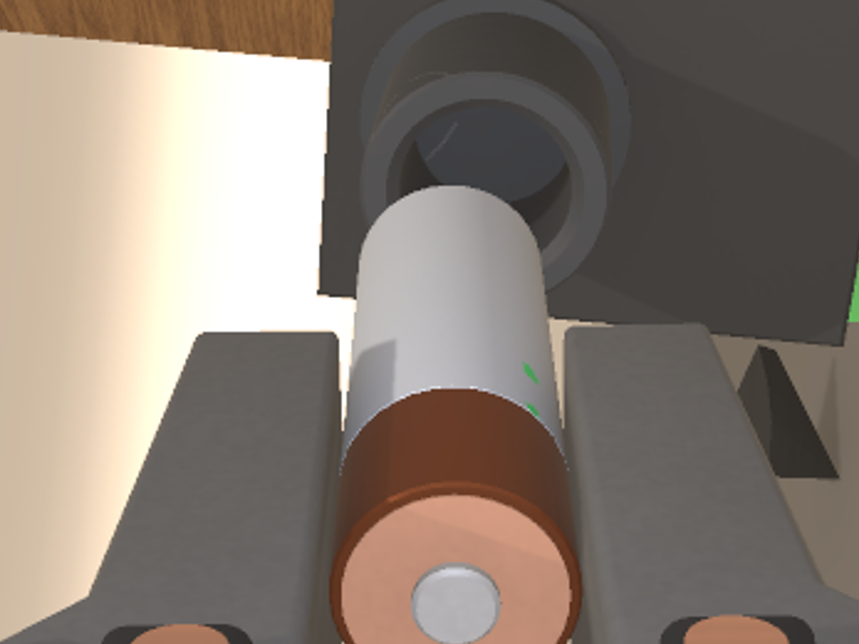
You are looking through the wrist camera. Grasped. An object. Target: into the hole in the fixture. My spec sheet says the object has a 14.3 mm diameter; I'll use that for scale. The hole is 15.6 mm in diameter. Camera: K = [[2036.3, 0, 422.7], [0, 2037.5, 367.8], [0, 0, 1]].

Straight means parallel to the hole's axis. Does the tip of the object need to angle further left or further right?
Further right
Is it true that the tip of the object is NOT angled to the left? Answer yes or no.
no
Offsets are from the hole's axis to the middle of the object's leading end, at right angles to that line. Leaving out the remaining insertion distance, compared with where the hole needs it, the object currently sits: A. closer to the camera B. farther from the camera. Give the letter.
A
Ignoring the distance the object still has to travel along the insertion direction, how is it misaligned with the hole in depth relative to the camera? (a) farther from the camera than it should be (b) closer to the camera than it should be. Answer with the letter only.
b
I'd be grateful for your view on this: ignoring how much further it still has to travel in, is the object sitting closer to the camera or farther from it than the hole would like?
closer
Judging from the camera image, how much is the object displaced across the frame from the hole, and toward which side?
1.9 mm toward the left
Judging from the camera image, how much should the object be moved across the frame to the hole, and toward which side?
1.9 mm toward the right
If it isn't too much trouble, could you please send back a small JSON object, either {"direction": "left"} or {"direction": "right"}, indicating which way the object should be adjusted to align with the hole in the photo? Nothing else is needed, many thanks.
{"direction": "right"}
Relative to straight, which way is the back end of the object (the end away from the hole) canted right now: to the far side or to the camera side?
Camera side
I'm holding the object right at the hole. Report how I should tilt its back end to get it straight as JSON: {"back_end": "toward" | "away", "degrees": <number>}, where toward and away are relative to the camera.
{"back_end": "away", "degrees": 2}
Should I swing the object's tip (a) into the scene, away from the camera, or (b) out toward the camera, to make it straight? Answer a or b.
b
